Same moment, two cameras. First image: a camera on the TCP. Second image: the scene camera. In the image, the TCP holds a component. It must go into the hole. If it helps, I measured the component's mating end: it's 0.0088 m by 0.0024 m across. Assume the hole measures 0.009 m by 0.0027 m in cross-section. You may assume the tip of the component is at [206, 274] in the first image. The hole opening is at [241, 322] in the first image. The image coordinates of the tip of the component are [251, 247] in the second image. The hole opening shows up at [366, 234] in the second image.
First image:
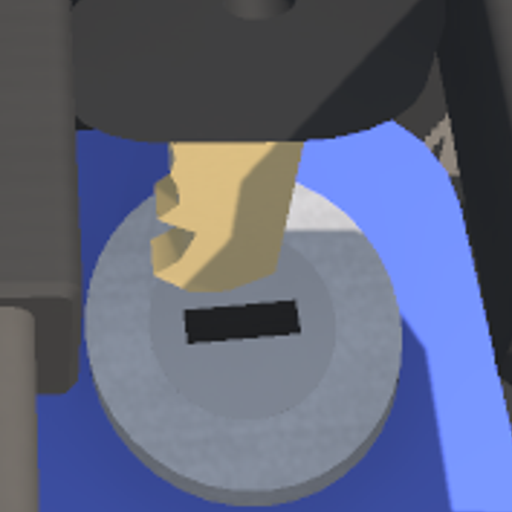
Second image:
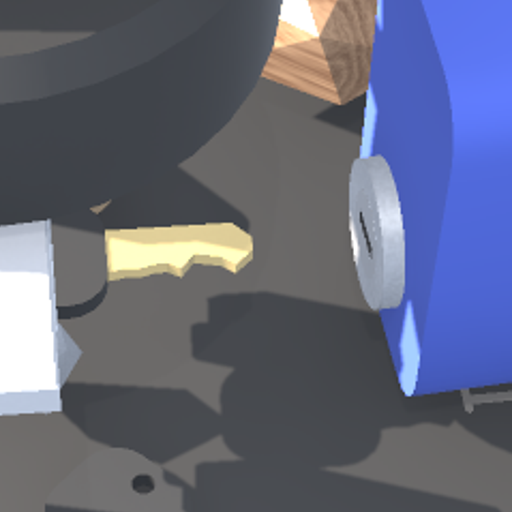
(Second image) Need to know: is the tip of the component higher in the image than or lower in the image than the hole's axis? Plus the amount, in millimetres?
0.3 mm higher

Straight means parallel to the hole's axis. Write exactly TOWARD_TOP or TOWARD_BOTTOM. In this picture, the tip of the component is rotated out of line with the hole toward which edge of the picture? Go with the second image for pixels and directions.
TOWARD_BOTTOM

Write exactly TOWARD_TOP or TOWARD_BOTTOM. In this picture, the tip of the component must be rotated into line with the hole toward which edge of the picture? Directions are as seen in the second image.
TOWARD_TOP

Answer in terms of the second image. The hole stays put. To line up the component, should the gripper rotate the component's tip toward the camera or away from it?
Rotate the tip 3.6° away from the camera.

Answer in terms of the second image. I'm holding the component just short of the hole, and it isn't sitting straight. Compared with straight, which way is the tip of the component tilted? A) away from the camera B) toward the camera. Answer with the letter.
B

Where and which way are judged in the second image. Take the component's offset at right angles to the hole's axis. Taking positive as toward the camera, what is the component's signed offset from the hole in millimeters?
+4.8 mm

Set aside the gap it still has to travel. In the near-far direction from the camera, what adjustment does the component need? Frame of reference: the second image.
Move it farther from the camera.
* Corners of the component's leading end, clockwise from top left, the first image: [186, 257], [223, 256], [227, 291], [189, 291]
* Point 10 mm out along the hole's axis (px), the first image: [240, 271]
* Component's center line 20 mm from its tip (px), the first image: [228, 144]
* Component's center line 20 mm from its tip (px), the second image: [129, 255]
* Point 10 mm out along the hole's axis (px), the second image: [306, 242]
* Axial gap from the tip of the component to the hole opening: 19.9 mm
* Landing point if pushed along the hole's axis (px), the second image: [371, 231]
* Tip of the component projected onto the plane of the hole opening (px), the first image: [213, 376]
